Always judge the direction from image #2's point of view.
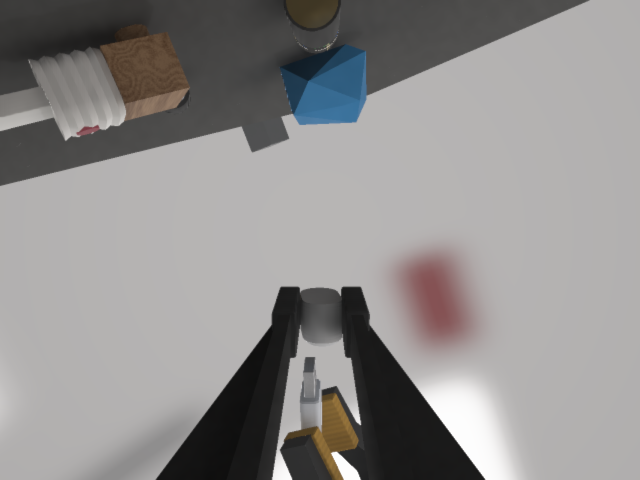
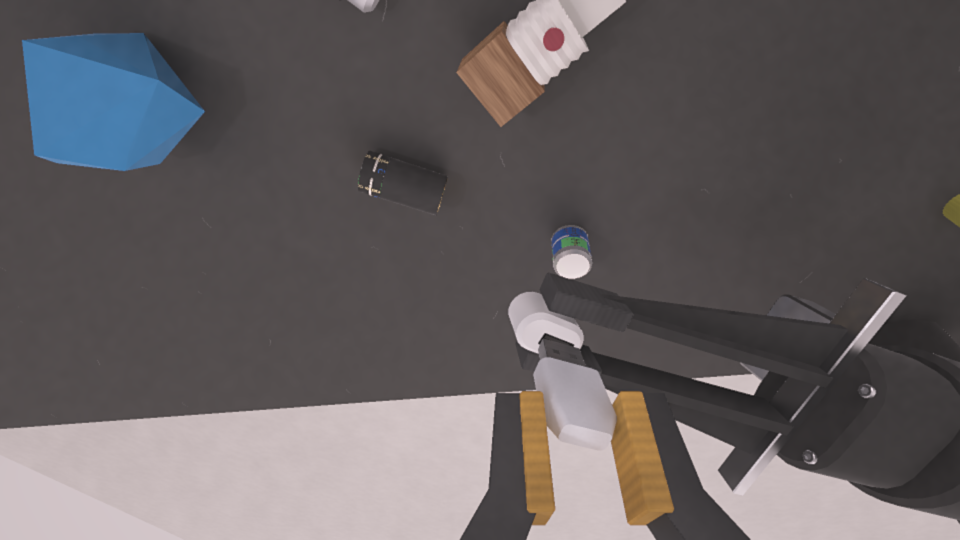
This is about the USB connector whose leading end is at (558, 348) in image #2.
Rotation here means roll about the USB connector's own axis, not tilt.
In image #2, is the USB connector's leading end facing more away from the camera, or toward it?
away

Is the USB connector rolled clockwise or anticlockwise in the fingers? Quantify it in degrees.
17° clockwise

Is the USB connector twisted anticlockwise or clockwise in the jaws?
clockwise
